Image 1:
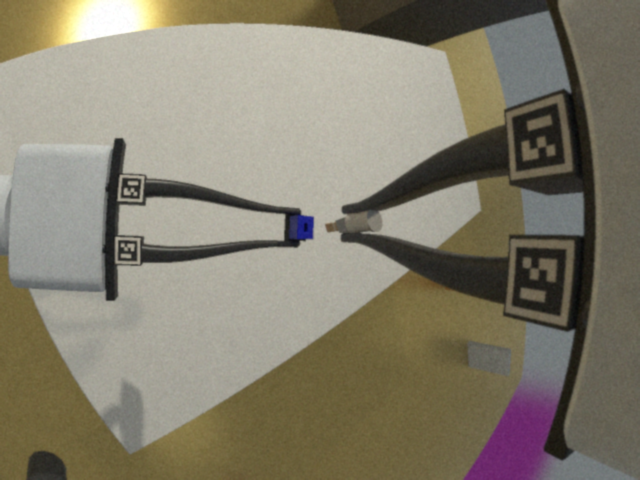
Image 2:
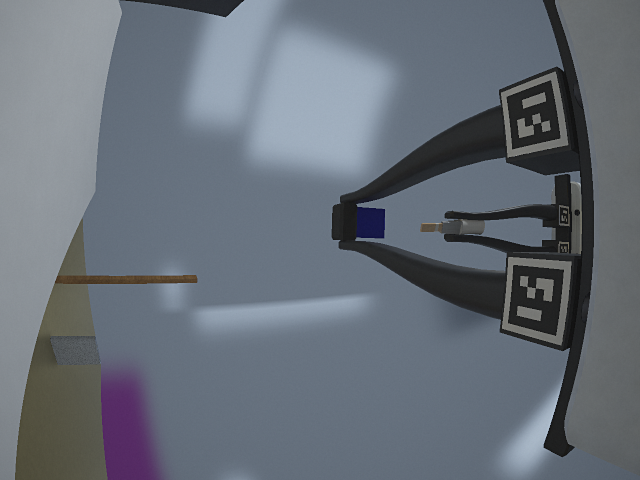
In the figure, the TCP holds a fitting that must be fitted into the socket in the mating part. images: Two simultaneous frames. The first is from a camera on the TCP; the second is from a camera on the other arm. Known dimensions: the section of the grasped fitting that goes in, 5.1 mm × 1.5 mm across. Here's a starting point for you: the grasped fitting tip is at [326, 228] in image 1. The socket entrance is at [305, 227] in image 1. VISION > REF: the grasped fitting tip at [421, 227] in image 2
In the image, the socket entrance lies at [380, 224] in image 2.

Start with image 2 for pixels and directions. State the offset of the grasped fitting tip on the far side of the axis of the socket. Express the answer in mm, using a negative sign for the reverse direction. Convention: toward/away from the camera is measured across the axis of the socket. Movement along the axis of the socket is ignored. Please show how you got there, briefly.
Image 2: tip at [421, 227], socket at [380, 224]
Image 1: tip at [326, 228], socket at [305, 227]
Let g be the gap along the axis, d the offset away from image 2's camera, and s the offset downward in image 2
s ≈ 0.7 mm
In image 2 it looks 22.9 mm out along the axis: 0.89 g - 0.45 d = 22.9
In image 1 it looks 11.5 mm out along the axis: 0.36 g + 0.93 d - 0.04 s = 11.5
Solving: g = 26.8 mm, d = 2.0 mm
Answer: 2.0
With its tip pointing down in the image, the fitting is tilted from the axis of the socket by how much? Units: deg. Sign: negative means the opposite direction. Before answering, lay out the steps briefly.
Tip at [421, 227]
30 mm back along its center line: [461, 227]
If it were straight, that would be at [461, 230]
The difference has a component of 2.9 px up in the image
At about 1.67 px/mm, that's 2.9 / 1.67 = 1.7 mm
Its tail end leans asin(1.7 / 30) = 3° that way, so its tip points down in the image
Answer: 3
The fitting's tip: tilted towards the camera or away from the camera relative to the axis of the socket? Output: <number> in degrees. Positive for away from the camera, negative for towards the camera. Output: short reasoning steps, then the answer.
Tip at [421, 227]
30 mm back along its center line: [461, 227]
If it were straight, that would be at [461, 230]
The difference has a component of 0.2 px away from the camera
At about 1.08 px/mm, that's 0.2 / 1.08 = 0.2 mm
Its tail end leans asin(0.2 / 30) = 0° that way
Answer: 0
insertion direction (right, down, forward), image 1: [-0.40, -0.02, 0.92]
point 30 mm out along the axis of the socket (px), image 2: [428, 226]
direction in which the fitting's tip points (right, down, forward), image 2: [-0.96, 0.03, -0.28]
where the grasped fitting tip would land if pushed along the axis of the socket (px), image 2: [378, 225]
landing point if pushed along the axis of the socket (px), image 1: [308, 228]
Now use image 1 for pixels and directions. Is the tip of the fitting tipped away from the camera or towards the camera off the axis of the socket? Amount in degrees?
0°
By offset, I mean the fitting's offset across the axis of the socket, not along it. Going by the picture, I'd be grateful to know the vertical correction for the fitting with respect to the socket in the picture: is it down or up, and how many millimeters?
Up, 0.8 mm
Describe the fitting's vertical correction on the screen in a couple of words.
Move it up
